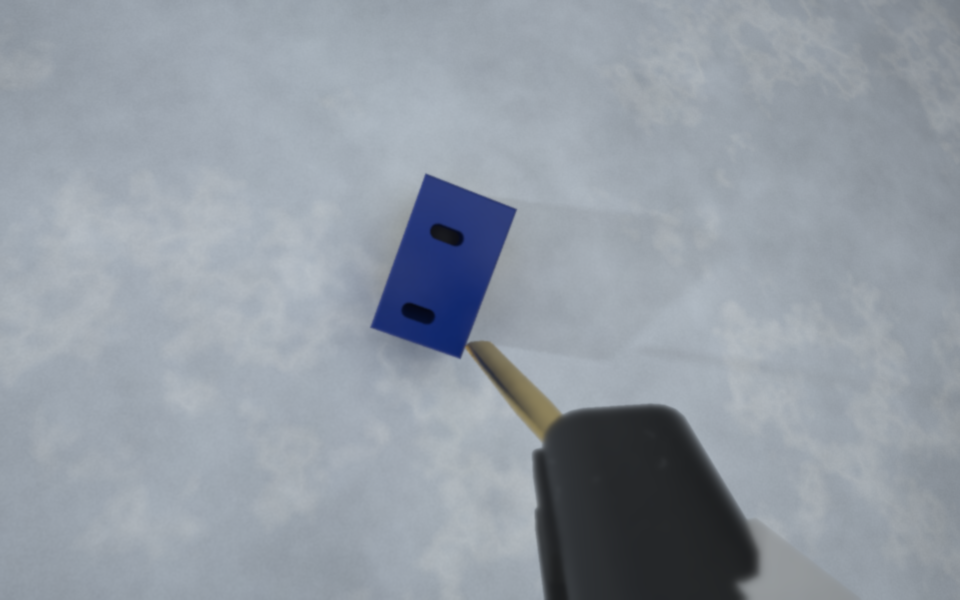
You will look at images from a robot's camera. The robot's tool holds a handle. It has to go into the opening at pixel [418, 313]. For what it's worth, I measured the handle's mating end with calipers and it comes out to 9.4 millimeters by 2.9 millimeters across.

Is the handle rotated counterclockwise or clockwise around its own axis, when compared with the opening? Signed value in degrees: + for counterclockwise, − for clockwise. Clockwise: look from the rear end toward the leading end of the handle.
23
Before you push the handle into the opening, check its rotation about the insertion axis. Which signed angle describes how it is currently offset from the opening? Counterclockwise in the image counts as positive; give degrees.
+23°
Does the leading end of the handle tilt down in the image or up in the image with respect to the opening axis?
Up
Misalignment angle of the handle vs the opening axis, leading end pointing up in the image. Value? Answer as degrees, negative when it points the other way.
3
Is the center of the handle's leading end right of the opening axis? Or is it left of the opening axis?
Right
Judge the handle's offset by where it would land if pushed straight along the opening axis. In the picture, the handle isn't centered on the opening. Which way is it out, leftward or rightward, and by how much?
Rightward, 20 mm
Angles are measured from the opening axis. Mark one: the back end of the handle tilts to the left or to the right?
right
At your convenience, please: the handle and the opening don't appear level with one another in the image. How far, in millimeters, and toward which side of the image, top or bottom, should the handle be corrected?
Toward the top, 10 mm
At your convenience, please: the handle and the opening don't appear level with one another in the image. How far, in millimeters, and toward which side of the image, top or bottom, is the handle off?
Toward the bottom, 10 mm
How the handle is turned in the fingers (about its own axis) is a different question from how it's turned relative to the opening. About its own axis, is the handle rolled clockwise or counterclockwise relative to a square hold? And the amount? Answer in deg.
5° clockwise
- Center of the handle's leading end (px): [476, 343]
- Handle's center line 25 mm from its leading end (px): [494, 363]
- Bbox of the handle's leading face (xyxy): [468, 340, 484, 346]
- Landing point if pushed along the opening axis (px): [476, 342]
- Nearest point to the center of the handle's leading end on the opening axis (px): [418, 314]
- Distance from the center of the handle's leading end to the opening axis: 23 mm
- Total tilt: 8°
